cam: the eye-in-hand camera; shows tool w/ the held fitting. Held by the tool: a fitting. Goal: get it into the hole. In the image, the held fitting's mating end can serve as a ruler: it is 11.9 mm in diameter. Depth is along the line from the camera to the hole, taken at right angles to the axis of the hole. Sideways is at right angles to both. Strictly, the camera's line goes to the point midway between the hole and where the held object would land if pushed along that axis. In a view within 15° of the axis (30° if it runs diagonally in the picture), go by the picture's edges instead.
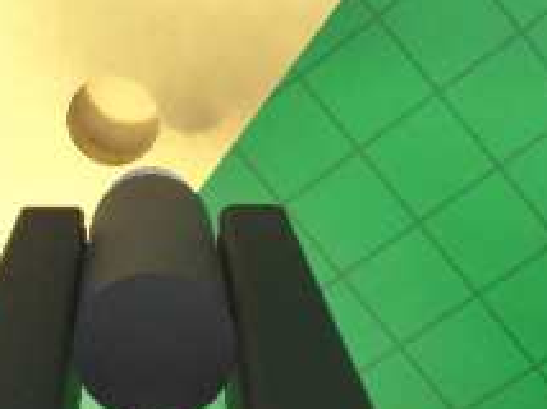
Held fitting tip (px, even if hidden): [150, 210]
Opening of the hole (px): [112, 121]
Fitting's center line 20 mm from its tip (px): [152, 282]
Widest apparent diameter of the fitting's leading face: 90 px
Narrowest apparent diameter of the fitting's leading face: 85 px
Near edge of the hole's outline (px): [130, 79]
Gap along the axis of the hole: 16 mm
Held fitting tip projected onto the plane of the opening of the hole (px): [162, 169]
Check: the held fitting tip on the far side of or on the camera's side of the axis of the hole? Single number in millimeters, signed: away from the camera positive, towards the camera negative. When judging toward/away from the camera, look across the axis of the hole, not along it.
4
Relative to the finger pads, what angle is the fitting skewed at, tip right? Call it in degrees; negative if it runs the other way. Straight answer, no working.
-0.7
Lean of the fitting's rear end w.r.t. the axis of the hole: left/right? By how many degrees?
6.6° right
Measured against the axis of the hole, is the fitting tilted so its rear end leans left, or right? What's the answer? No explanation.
Right
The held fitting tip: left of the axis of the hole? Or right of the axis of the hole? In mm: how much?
9 mm right
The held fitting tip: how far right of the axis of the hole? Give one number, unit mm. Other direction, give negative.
9
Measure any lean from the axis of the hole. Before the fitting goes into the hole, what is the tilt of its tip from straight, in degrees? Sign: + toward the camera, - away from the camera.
-2.8°
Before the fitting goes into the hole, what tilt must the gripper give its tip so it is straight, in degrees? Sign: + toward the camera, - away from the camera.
+2.8°
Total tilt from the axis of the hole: 7.2°
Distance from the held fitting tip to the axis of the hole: 10 mm
